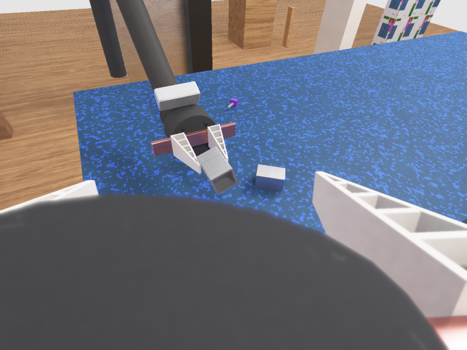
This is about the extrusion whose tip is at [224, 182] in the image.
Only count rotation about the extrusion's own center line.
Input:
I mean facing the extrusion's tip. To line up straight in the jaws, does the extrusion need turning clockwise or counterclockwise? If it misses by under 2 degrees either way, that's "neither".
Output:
Clockwise
